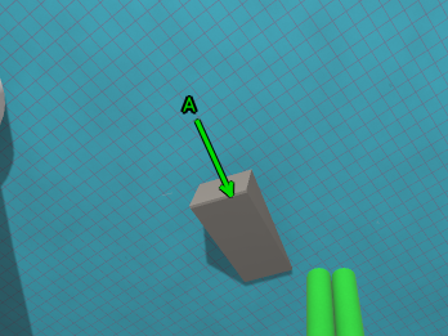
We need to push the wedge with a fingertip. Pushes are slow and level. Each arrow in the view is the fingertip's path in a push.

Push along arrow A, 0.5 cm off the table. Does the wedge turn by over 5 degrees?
No.

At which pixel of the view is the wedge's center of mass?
[240, 222]

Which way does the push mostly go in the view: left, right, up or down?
down
